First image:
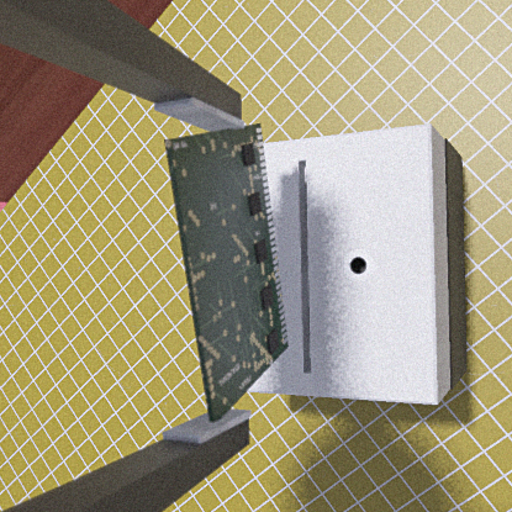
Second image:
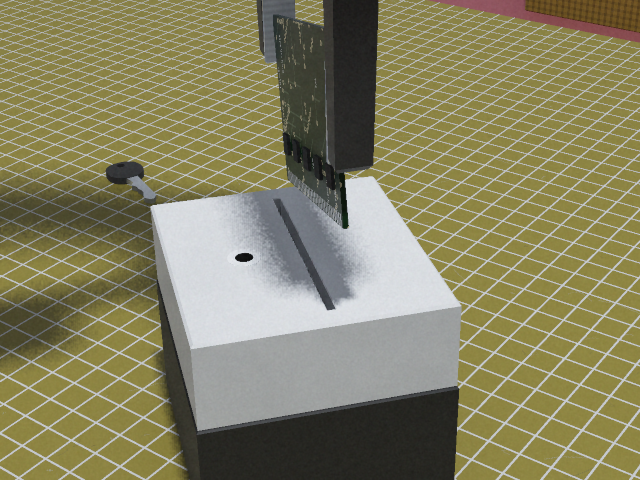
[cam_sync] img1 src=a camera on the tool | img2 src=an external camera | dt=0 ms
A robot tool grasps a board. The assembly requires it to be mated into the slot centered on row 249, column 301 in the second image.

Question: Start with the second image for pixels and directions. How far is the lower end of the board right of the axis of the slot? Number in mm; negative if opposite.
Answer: 4.5
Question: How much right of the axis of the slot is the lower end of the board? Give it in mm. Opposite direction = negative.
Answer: 4.5
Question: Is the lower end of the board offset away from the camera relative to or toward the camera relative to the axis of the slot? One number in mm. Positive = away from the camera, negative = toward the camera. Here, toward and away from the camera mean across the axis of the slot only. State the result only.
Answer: -7.9
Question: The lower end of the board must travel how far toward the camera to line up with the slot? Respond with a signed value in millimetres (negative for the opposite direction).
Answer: -7.9
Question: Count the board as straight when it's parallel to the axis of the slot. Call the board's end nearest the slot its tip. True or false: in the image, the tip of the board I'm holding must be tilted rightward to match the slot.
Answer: False
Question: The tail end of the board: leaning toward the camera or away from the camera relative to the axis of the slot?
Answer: Away
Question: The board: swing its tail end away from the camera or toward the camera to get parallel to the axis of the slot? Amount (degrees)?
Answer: 14° toward
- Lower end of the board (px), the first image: [273, 239]
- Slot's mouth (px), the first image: [304, 266]
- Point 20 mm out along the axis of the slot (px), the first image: [282, 267]
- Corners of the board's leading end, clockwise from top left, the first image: [256, 128], [261, 127], [288, 342], [283, 342]
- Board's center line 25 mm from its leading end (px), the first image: [240, 259]
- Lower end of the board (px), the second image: [315, 202]
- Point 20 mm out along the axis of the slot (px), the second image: [300, 192]
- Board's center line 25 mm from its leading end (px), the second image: [308, 119]
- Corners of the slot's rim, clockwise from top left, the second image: [273, 199], [280, 198], [335, 307], [326, 309]
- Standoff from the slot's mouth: 20.8 mm
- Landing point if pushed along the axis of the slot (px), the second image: [316, 261]
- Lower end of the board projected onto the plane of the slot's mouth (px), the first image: [296, 241]
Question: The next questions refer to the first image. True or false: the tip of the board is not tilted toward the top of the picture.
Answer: False
